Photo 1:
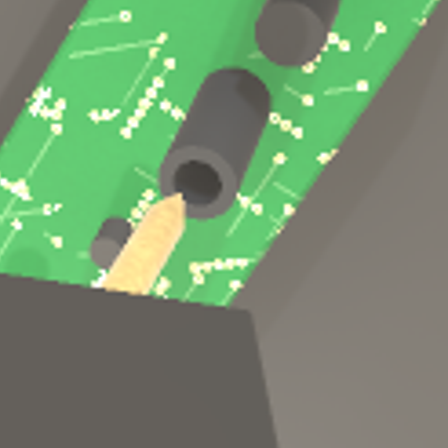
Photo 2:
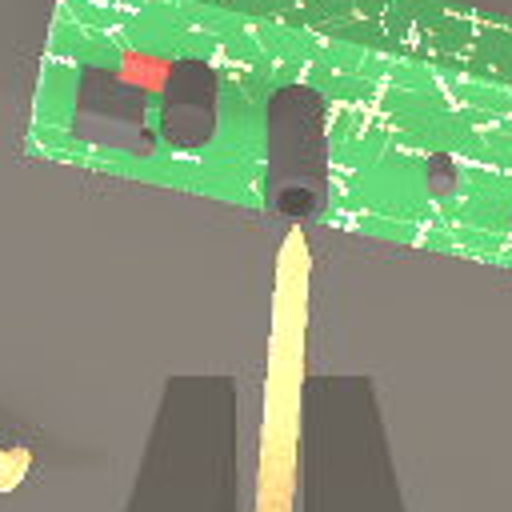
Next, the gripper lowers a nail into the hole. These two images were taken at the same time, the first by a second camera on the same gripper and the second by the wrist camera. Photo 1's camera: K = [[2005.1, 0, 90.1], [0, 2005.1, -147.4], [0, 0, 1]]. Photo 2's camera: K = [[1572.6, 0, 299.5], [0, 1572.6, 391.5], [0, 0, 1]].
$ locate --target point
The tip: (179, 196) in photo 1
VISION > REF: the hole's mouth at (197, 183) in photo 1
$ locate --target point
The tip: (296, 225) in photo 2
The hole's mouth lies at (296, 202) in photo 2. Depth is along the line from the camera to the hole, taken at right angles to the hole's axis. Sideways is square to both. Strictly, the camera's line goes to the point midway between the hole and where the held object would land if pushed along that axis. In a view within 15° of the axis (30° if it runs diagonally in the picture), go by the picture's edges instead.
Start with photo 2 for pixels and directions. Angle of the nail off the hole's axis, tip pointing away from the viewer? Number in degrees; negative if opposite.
-2
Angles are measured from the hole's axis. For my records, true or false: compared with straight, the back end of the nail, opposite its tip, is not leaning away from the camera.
False
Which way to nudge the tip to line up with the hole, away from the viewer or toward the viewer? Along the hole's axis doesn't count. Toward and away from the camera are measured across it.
Toward
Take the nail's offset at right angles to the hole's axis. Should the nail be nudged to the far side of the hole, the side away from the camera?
No
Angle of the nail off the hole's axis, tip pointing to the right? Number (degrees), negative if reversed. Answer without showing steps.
3
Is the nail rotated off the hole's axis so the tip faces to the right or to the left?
Right
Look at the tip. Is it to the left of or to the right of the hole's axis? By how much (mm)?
0.0 mm
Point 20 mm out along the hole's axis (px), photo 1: (143, 300)
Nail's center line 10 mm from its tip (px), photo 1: (150, 245)
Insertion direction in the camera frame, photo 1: [0.26, -0.31, 0.91]
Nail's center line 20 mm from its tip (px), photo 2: (285, 359)
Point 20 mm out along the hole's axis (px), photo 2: (295, 328)
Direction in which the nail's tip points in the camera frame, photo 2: [0.05, -0.77, 0.64]
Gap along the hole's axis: 2.9 mm
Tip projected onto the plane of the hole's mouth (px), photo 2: (296, 208)
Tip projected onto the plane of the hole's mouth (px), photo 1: (186, 180)
